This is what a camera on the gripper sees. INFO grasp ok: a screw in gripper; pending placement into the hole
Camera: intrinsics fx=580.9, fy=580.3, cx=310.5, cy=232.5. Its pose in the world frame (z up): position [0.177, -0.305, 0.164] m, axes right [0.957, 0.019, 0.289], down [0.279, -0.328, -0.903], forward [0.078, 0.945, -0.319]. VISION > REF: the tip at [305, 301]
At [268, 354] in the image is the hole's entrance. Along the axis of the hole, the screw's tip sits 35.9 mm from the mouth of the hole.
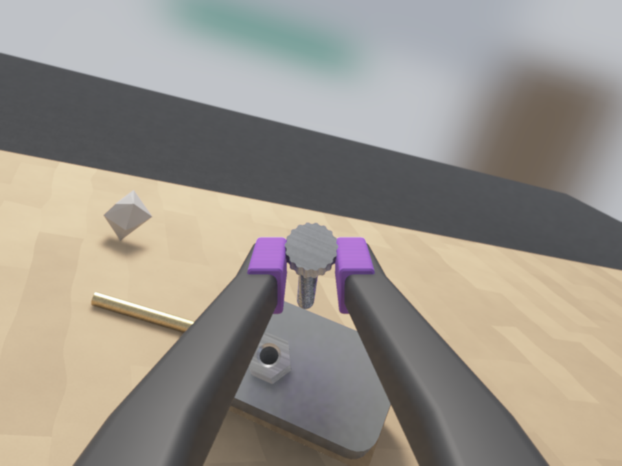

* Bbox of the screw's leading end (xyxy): [297, 293, 314, 309]
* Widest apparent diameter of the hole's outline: 19 px
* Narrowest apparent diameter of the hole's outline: 18 px
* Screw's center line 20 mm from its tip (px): [307, 279]
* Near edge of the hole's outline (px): [269, 364]
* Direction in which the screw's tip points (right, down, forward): [-0.04, 0.44, 0.90]
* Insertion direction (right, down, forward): [0.00, 0.44, 0.90]
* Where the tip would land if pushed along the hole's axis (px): [306, 331]
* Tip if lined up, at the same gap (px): [261, 327]
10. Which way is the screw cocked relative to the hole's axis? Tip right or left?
Left
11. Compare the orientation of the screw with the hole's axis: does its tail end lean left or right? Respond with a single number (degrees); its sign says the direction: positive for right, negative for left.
3
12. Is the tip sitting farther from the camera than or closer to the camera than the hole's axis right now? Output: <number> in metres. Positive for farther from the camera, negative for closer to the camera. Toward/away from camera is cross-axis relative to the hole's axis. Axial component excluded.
0.0070
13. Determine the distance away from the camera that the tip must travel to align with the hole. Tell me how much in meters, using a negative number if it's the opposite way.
-0.0070
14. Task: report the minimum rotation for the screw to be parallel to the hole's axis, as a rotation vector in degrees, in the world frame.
[0, -2, -2]
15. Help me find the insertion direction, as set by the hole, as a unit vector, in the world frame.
[0.19, 0.70, -0.68]
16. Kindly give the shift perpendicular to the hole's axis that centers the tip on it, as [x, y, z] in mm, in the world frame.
[-11.8, -6.8, -10.3]
